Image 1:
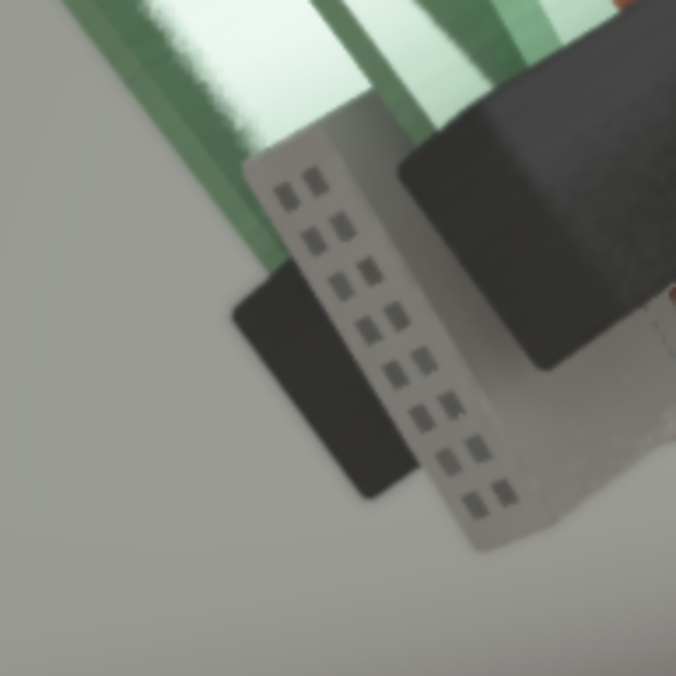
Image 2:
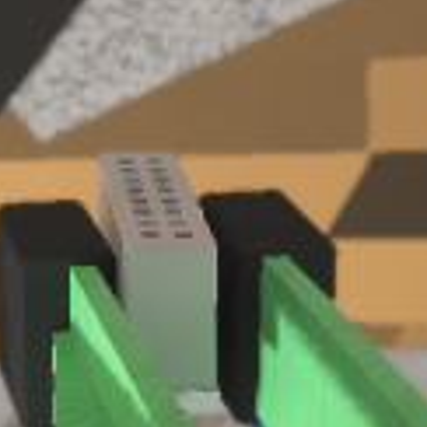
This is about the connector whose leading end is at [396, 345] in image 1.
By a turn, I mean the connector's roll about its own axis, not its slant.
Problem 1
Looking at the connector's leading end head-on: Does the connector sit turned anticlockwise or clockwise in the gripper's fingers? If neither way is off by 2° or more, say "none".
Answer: clockwise
